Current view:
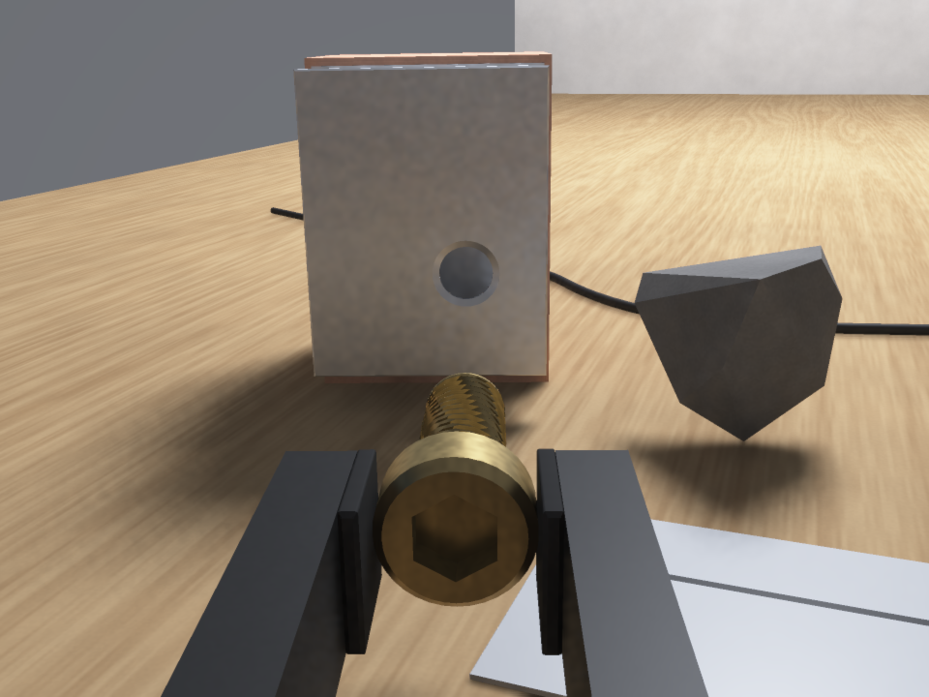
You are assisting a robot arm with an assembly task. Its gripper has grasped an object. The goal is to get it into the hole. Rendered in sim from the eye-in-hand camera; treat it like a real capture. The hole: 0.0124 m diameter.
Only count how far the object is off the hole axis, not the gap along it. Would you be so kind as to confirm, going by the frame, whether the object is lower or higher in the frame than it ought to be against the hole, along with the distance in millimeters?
Lower, 1.0 mm
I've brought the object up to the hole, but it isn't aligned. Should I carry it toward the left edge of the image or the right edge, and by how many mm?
The left edge, 2.2 mm
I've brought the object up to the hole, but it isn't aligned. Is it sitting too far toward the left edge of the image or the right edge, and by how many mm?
The right edge, 2.2 mm
